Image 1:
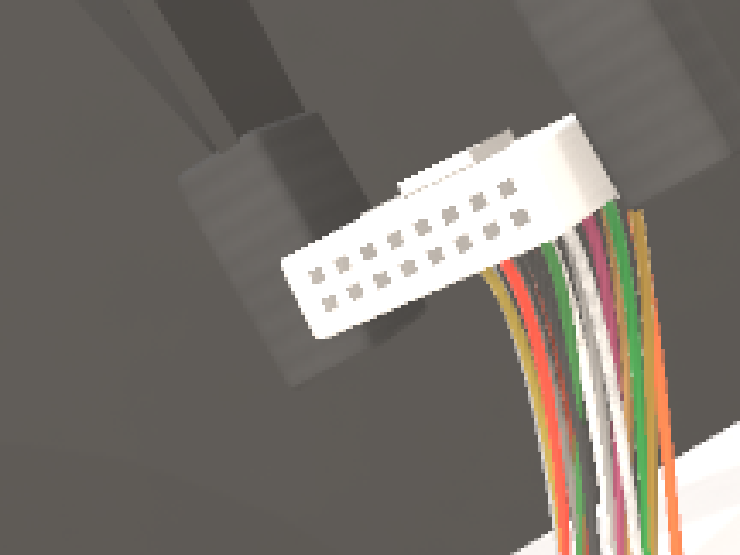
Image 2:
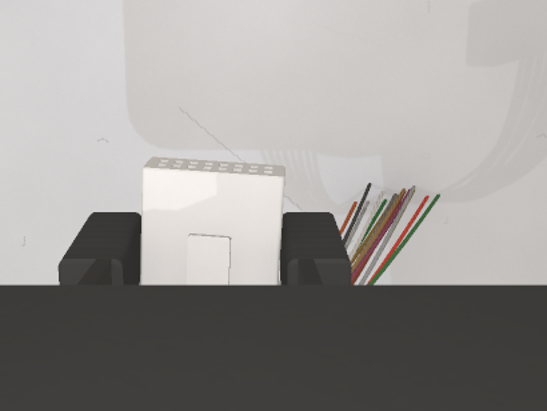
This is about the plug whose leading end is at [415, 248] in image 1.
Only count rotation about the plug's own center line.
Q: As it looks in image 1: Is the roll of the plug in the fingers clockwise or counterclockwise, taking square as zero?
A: clockwise
